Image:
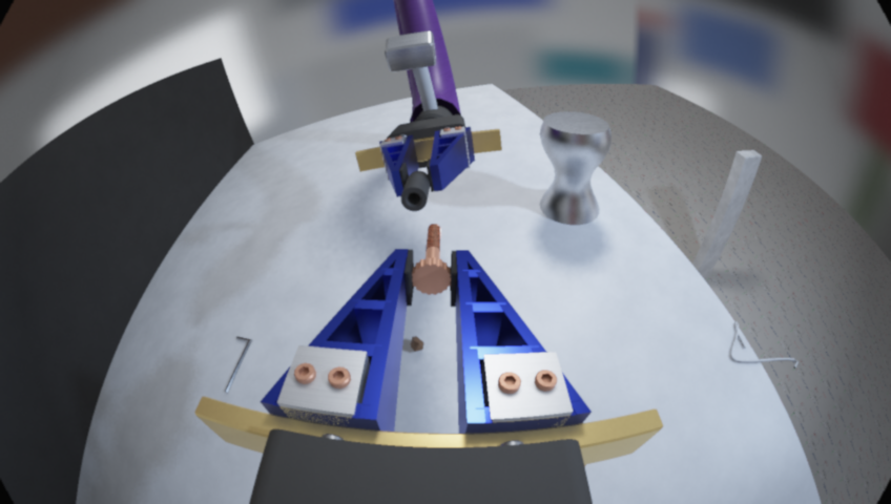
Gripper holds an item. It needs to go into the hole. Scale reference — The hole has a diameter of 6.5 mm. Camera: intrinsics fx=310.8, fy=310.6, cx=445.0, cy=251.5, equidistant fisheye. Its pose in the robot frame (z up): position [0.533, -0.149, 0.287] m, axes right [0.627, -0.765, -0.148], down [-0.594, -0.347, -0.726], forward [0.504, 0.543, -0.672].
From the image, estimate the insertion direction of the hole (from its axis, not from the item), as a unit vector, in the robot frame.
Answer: [0.76, 0.62, -0.17]
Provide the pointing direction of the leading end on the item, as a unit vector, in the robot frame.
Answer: [0.75, 0.65, -0.15]
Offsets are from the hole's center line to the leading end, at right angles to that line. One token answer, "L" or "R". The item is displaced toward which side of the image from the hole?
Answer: R
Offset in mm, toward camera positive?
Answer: -4.8 mm
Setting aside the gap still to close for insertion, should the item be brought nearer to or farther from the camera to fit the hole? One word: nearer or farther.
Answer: nearer
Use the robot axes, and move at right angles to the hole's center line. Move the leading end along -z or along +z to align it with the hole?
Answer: +z
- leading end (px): [434, 228]
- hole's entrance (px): [413, 199]
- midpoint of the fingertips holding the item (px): [432, 266]
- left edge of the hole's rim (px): [407, 198]
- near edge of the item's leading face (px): [435, 223]
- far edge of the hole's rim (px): [412, 205]
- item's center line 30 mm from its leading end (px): [432, 268]
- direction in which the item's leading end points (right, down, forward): [0.00, -0.56, 0.83]
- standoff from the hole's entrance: 16.5 mm
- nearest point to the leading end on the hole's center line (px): [409, 214]
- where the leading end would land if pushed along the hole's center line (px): [436, 212]
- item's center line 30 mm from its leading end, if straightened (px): [429, 267]
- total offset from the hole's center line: 13.1 mm
